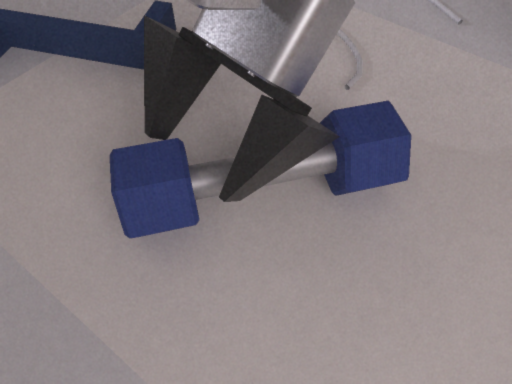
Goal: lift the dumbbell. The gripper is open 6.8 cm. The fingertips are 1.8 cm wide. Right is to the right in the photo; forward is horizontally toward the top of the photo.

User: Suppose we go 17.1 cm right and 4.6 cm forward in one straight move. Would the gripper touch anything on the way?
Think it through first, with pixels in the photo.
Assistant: Path of the gripper's tip: (190, 166) to (436, 116)
Height above the table: 4.7 cm to 4.7 cm
After 5.4 cm, a finger hits the dumbbell at (350, 146).
Answer: Yes
